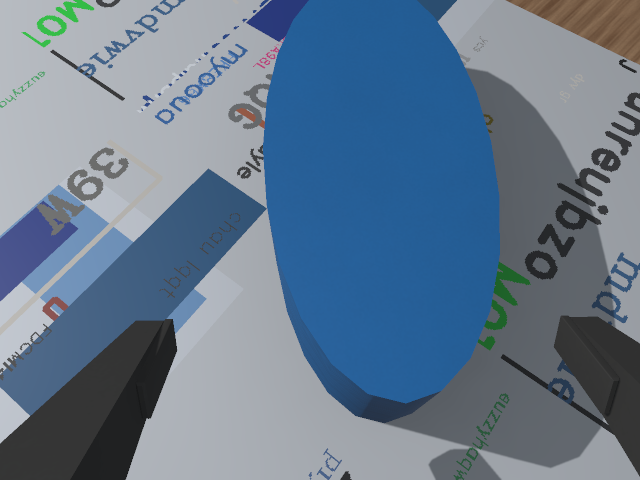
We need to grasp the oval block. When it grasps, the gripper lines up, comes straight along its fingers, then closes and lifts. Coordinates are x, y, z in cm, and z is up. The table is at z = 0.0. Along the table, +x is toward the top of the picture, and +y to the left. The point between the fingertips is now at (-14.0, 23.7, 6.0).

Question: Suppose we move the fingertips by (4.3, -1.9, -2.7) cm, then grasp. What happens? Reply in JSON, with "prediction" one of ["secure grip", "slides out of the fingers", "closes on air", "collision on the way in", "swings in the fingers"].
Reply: {"prediction": "collision on the way in"}
